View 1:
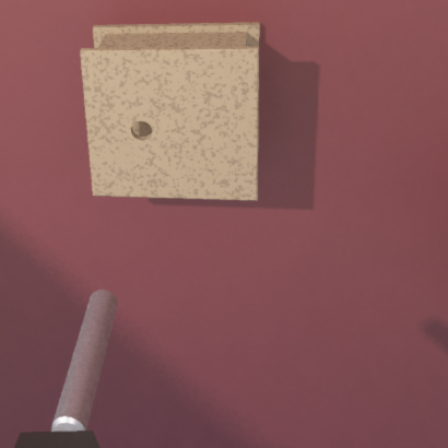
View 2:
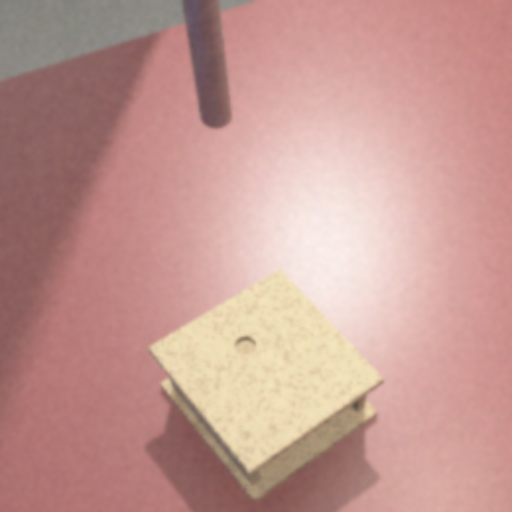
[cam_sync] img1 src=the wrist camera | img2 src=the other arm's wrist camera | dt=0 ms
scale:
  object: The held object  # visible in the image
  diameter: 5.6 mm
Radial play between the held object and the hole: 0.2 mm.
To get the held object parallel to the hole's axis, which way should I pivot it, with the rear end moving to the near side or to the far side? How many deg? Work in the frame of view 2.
0°
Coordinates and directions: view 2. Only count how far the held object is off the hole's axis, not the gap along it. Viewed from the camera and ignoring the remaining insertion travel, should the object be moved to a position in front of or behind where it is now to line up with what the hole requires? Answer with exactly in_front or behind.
behind
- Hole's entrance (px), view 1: (141, 130)
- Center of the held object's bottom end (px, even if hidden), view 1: (104, 299)
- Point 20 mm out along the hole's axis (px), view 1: (131, 164)
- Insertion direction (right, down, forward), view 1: [0.21, -0.43, 0.88]
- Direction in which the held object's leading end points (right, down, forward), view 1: [0.21, -0.43, 0.88]
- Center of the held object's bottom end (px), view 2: (216, 119)
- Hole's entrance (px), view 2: (245, 345)
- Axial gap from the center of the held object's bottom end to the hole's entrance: 74.6 mm
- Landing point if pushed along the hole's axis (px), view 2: (247, 352)
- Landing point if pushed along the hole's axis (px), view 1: (149, 133)
